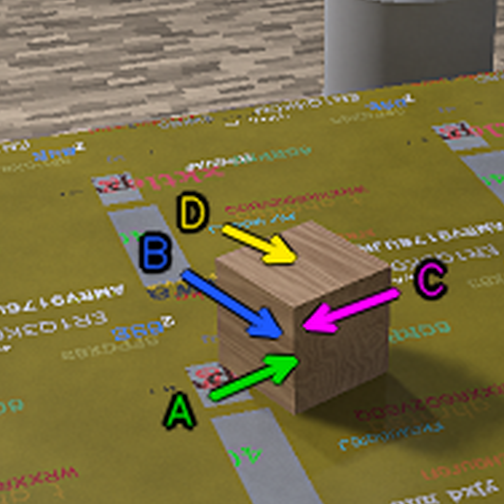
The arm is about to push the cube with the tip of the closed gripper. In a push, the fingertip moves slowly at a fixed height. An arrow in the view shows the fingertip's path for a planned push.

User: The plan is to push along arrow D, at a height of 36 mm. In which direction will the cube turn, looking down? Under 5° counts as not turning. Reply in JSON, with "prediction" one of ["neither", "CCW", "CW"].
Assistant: {"prediction": "CW"}
